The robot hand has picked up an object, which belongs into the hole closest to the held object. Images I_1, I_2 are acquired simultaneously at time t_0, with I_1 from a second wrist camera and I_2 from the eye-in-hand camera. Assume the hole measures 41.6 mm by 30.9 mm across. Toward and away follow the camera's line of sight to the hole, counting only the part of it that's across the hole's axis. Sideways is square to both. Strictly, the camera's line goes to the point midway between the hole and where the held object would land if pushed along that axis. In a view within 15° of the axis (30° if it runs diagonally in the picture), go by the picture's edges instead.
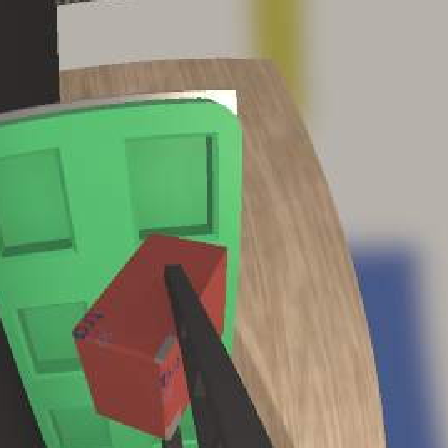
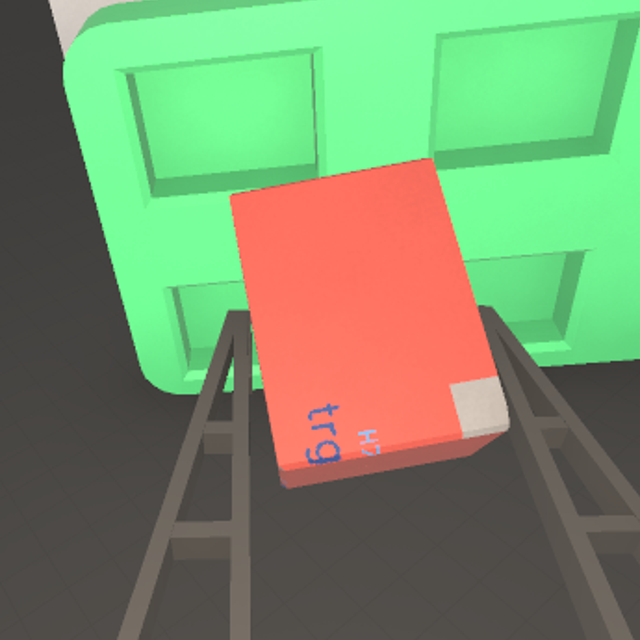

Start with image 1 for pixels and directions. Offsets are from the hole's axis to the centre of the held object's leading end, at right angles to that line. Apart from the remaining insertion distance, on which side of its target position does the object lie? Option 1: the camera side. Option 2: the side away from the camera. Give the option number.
2
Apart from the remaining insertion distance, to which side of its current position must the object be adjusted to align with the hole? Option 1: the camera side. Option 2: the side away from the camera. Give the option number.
1
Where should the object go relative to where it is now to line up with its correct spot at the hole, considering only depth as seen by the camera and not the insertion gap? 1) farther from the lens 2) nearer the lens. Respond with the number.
2
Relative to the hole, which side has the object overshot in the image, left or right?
Left
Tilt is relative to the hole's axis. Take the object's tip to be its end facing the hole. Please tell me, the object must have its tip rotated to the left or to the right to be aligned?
To the left.
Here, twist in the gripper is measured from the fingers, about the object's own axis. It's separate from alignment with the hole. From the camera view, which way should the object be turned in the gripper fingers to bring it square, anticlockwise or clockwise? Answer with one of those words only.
clockwise
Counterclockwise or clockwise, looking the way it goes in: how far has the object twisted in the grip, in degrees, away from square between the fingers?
counterclockwise, 3 degrees
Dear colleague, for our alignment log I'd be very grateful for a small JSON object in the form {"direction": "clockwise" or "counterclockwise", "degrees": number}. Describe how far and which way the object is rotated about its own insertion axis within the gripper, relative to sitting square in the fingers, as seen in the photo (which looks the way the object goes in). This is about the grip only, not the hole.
{"direction": "counterclockwise", "degrees": 3}
